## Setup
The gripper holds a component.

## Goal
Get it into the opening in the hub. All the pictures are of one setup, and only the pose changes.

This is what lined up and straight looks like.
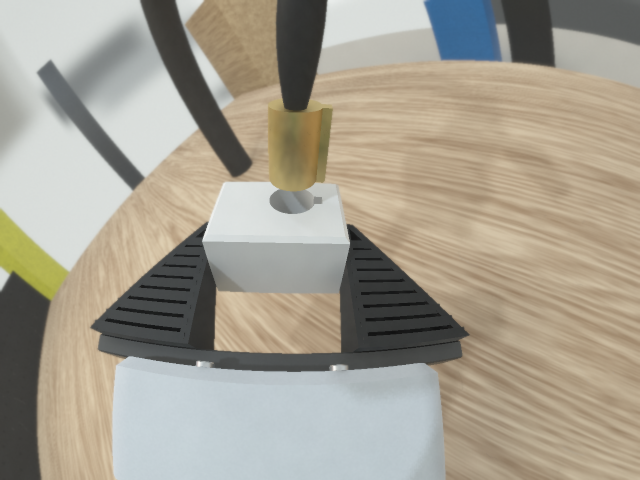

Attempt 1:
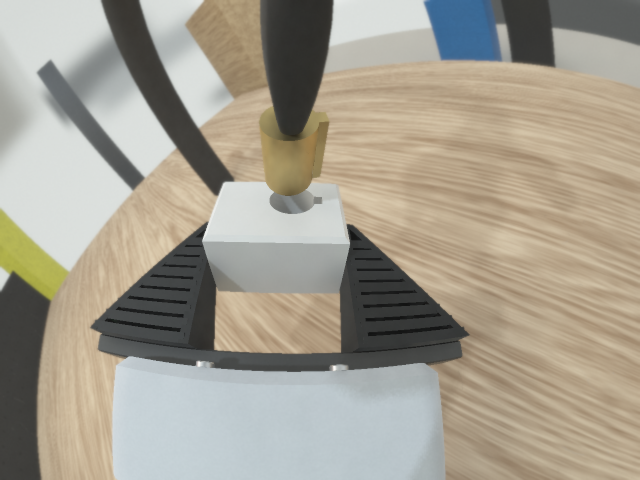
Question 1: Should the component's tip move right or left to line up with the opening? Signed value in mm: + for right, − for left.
1.4
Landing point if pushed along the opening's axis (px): (288,197)
